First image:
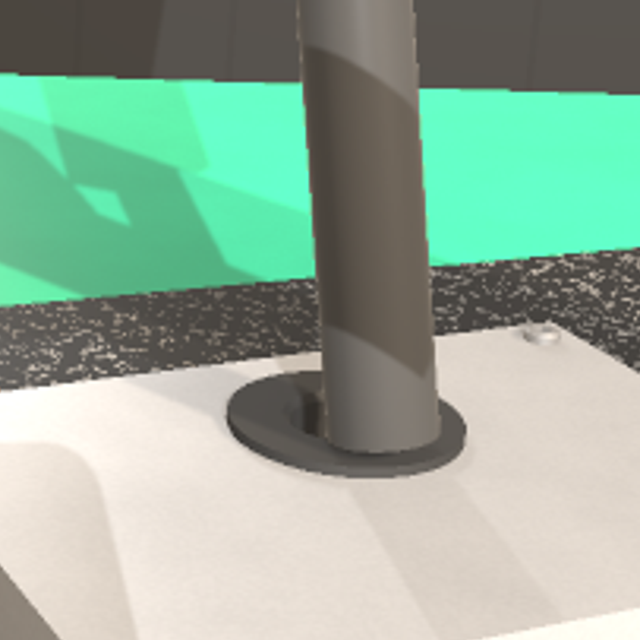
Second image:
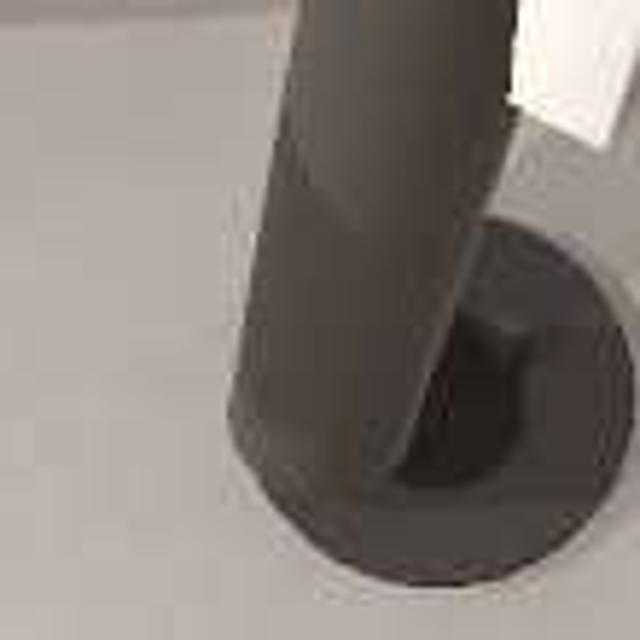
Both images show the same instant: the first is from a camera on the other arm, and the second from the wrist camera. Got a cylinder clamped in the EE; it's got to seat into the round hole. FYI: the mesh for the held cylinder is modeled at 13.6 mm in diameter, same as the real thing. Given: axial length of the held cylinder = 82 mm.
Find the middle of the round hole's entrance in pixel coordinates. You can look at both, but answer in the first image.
[346, 416]
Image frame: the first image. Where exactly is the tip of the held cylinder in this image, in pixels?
[383, 435]
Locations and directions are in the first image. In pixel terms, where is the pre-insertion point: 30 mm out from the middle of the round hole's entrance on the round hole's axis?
[366, 186]
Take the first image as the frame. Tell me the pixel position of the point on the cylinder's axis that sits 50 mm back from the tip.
[355, 22]
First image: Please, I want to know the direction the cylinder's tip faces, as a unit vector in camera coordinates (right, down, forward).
[0.09, 0.98, 0.15]
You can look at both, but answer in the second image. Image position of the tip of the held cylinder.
[319, 418]
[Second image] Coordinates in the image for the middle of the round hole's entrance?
[437, 389]
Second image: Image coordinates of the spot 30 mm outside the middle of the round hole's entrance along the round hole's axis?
[444, 229]
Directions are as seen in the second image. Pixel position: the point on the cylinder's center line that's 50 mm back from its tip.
[420, 24]
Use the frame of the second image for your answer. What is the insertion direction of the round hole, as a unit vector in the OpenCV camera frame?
[-0.01, 0.30, 0.95]
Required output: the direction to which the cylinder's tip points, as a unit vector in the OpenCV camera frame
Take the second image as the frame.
[-0.15, 0.41, 0.90]
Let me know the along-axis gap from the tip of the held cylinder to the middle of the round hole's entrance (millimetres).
1 mm
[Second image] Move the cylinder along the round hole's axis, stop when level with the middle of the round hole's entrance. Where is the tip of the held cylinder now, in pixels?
[320, 424]
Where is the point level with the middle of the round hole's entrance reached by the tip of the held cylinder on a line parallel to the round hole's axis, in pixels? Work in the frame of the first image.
[382, 445]
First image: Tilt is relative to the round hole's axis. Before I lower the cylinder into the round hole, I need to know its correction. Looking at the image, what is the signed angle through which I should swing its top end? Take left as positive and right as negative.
-9°
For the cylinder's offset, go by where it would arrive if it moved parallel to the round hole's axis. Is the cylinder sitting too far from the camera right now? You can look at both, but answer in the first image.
No
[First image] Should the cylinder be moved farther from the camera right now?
Yes
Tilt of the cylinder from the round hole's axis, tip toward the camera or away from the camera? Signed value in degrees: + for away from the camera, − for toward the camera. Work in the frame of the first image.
-6
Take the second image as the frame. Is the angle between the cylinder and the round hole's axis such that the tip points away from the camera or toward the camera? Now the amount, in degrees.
toward, 7 deg
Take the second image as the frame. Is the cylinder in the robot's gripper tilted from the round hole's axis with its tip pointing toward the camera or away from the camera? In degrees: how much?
toward, 7 deg
